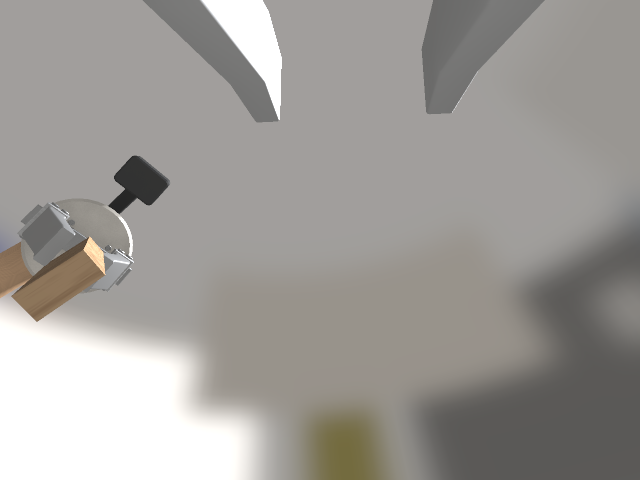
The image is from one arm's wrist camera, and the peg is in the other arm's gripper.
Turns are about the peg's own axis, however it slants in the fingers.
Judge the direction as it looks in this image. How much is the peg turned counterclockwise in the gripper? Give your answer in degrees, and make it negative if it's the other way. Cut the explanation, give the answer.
-14.9
